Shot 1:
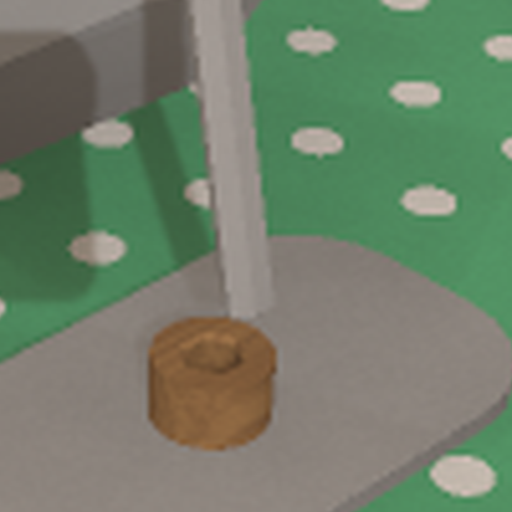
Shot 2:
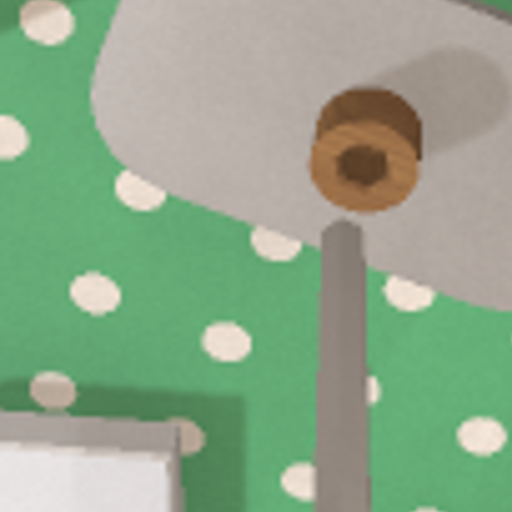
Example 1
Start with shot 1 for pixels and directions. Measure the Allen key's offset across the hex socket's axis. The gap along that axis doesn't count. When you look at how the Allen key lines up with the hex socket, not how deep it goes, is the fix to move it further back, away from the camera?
Yes
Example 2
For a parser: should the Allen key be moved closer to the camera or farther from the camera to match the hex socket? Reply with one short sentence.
It should be moved farther from the camera.
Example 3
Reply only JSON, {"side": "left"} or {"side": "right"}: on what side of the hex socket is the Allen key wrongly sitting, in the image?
{"side": "right"}
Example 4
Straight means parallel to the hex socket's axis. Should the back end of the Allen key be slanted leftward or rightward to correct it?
It should be slanted rightward.
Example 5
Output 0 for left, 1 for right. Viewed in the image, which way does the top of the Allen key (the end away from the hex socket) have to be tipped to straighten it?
1
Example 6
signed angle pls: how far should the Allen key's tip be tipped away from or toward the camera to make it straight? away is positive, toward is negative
+9°
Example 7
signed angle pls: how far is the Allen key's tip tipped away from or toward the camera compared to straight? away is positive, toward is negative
-9°
